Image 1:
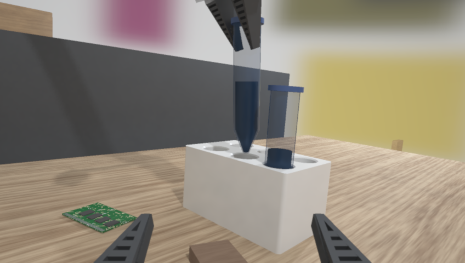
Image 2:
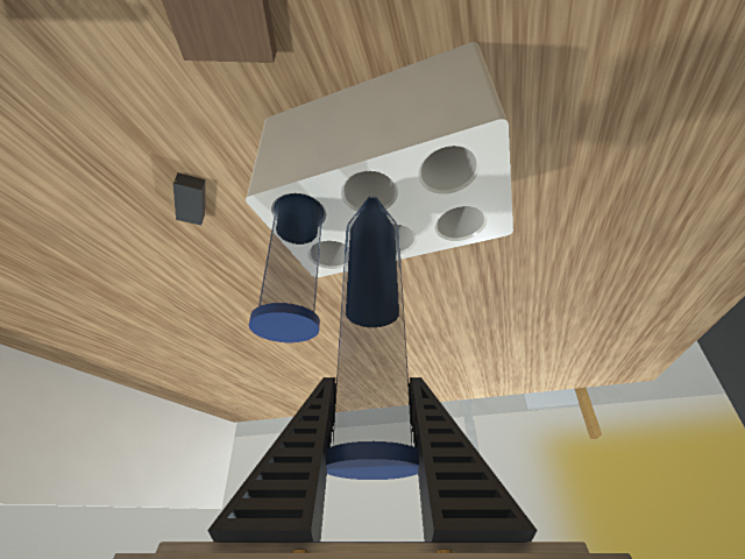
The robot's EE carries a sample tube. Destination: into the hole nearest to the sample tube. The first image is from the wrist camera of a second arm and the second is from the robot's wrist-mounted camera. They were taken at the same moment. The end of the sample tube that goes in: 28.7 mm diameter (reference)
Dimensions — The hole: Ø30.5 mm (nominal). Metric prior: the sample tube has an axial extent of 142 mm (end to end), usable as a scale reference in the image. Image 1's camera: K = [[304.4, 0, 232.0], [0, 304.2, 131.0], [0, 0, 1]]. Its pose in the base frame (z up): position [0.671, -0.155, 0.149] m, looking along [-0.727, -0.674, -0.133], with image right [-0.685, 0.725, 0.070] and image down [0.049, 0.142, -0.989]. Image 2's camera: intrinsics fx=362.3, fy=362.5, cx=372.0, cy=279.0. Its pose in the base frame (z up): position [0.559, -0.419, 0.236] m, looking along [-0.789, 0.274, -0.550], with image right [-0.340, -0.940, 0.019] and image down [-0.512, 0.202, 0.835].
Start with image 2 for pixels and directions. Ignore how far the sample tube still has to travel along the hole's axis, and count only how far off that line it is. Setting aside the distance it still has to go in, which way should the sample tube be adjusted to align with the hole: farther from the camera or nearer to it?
Nearer

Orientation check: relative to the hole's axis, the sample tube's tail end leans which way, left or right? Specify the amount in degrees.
left, 1.0°

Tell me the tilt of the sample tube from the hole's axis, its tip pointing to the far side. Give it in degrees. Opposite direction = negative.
4.9

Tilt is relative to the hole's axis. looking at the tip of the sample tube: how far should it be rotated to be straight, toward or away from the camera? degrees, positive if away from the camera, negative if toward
-4.9°

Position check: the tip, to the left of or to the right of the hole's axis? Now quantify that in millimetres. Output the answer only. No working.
right, 2 mm

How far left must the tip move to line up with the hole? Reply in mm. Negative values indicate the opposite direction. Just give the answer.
2
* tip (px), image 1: (245, 152)
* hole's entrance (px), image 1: (244, 155)
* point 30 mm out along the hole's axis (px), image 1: (246, 129)
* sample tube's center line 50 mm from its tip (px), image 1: (246, 107)
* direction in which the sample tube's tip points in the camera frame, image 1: [0.00, 0.98, 0.19]
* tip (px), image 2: (372, 200)
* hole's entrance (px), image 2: (369, 193)
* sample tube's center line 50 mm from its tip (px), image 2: (372, 266)
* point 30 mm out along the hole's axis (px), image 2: (370, 232)
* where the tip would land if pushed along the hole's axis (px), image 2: (372, 196)
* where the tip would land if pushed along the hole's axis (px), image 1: (245, 155)

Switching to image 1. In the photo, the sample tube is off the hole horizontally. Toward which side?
The right side

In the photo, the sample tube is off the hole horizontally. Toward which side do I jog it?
The left side

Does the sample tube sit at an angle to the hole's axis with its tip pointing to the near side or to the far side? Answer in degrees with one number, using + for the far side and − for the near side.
3.4

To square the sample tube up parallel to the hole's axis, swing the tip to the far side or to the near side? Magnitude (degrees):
near side, 3.4°
